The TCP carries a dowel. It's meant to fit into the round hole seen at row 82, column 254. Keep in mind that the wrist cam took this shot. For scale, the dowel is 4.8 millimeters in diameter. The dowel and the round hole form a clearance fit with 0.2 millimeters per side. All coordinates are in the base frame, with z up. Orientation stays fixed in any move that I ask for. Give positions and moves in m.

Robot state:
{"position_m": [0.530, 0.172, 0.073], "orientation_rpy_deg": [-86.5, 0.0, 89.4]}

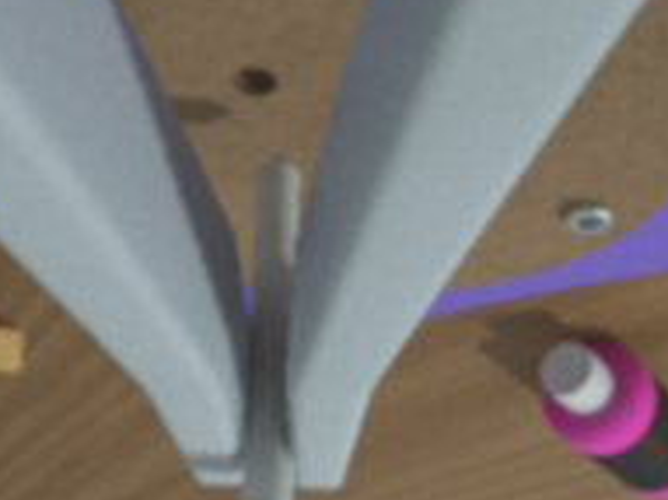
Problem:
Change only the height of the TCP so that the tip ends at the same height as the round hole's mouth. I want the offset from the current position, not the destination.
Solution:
[0.000, 0.000, -0.006]

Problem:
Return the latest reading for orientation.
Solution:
[-86.5, 0.0, 89.4]

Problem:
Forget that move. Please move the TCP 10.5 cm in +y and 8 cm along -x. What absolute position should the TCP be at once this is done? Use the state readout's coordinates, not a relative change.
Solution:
[0.450, 0.277, 0.073]
